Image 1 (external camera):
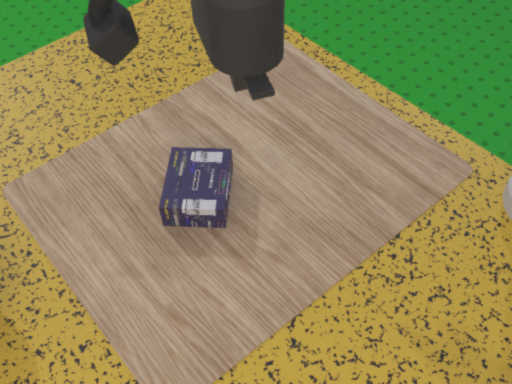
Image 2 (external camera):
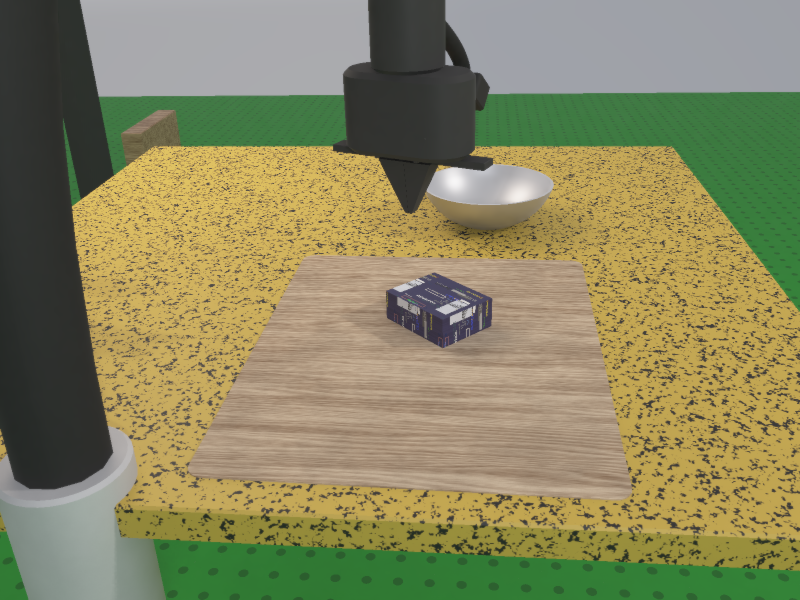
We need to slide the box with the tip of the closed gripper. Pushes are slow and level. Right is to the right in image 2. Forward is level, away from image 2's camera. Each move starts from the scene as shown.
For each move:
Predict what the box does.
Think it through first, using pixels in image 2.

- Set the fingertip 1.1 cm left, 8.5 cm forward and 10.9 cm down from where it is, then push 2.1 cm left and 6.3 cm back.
Center of mass: [438, 308]
Path: [401, 287] to [377, 318]
Looking along the push, its line passes 4.6 cm right of the center of mass.
Pushing on the right turns it counterclockwise.
Answer: It slides, and turns counterclockwise by about 25° (seen from above).

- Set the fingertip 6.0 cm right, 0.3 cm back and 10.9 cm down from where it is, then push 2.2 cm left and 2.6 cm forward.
Center of mass: [438, 308]
Path: [482, 329] to [455, 316]
Looking along the push, its line passes 0.1 cm left of the center of mass.
That leaves almost no lever to turn it.
Answer: It slides along with almost no turn.

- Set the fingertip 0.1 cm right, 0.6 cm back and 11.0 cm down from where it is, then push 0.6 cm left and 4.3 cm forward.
Center of mass: [438, 308]
Path: [415, 333] to [408, 310]
Looking along the push, its line passes 2.8 cm left of the center of mass.
Pushing on the left turns it clockwise.
Answer: It slides, and turns clockwise by about 15° (seen from above).

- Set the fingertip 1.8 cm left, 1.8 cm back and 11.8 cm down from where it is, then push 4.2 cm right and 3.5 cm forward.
Center of mass: [438, 308]
Path: [392, 348] to [440, 327]
Looking along the push, its line passes 1.9 cm right of the center of mass.
Pushing on the right turns it counterclockwise.
Answer: It slides, and turns counterclockwise by about 20° (seen from above).

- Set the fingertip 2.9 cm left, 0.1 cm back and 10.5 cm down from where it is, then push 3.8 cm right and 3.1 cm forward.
Center of mass: [438, 308]
Path: [380, 326] to [423, 309]
The line of the push goes through the center of mass.
That leaves almost no lever to turn it.
Answer: It slides along with almost no turn.

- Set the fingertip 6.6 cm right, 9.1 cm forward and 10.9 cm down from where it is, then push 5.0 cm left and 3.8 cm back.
Center of mass: [438, 308]
Path: [480, 283] to [429, 301]
Looking along the push, its line passes 1.3 cm right of the center of mass.
Pushing on the right turns it counterclockwise.
Answer: It slides, and turns counterclockwise by about 30° (seen from above).
